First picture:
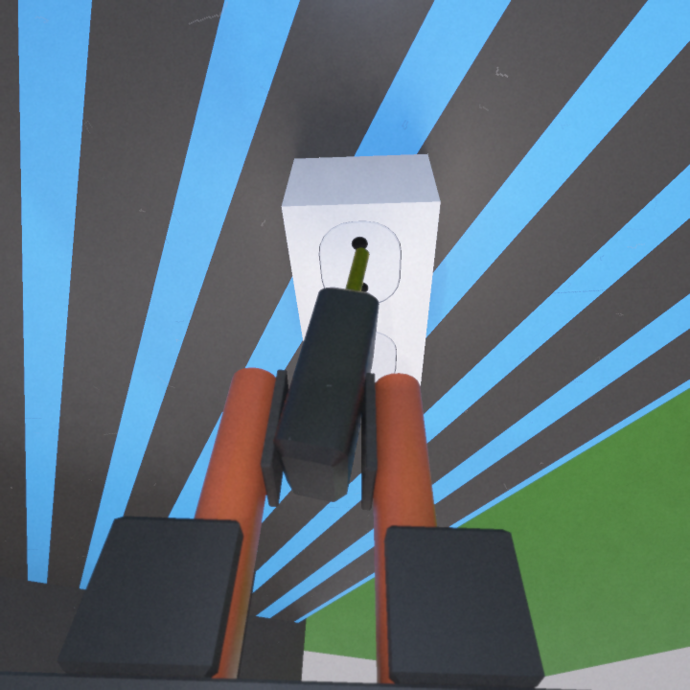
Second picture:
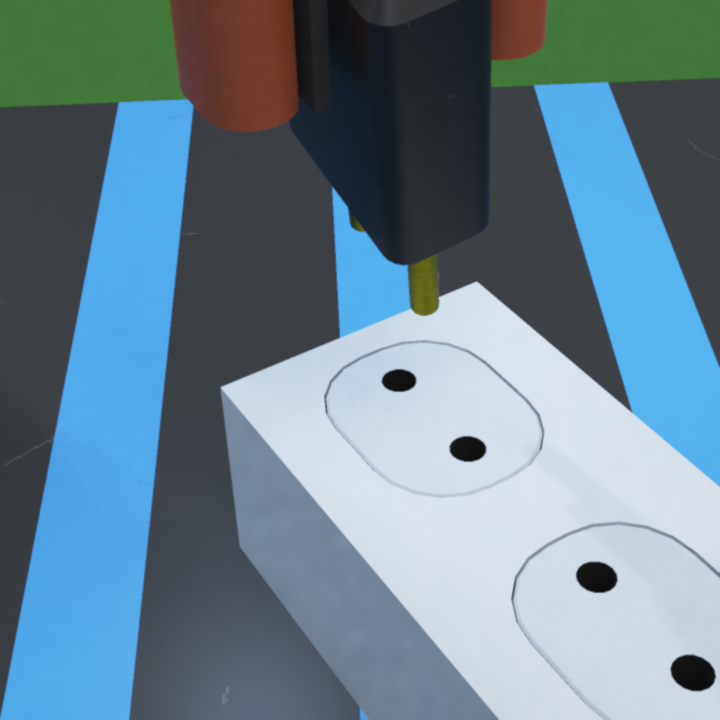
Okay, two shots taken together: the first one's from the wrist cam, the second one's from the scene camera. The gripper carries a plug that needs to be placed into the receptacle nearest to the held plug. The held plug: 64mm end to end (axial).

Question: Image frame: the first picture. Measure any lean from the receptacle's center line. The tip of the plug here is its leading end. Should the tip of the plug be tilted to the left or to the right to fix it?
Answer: The tip should be tilted to the left.
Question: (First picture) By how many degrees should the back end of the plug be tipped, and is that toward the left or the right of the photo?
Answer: 10.1°, toward the right.
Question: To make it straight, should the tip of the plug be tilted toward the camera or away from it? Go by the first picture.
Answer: The tip should be tilted 11.6° away from the camera.
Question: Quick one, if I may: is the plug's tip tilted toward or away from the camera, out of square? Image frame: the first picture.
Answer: Toward
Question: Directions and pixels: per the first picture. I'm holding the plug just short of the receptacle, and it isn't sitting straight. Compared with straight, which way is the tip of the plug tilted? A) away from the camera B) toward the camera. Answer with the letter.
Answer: B
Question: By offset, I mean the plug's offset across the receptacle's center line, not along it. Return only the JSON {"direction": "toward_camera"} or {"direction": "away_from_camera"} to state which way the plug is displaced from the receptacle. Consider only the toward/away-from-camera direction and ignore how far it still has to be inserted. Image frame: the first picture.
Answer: {"direction": "toward_camera"}
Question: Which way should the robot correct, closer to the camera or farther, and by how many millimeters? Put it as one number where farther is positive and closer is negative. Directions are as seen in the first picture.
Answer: +12.0 mm
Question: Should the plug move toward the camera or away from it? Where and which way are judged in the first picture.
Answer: away
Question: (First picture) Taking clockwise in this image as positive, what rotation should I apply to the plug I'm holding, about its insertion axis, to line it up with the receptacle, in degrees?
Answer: -4.4°
